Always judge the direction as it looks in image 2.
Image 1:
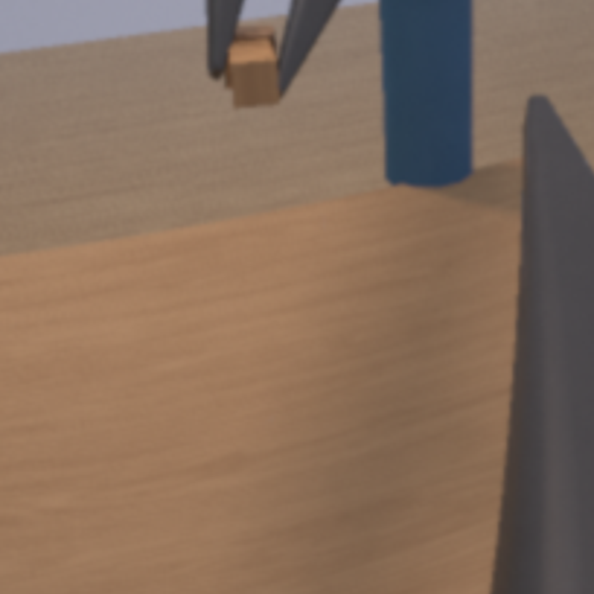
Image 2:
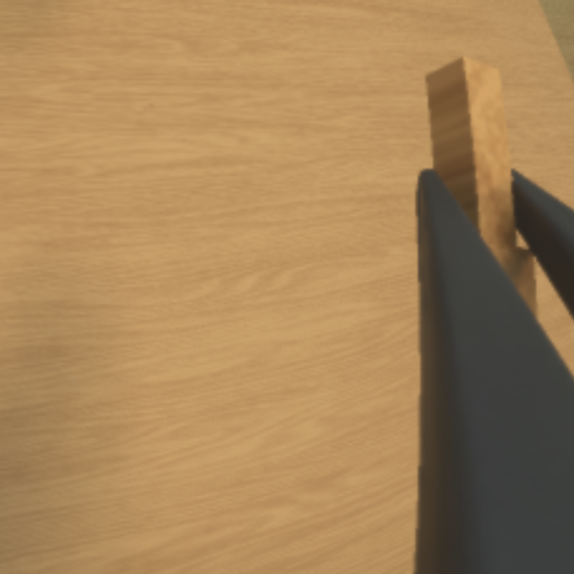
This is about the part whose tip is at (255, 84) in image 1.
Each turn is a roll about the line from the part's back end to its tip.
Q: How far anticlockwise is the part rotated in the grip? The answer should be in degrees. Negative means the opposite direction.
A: -25
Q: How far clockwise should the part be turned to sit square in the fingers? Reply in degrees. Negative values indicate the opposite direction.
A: -25
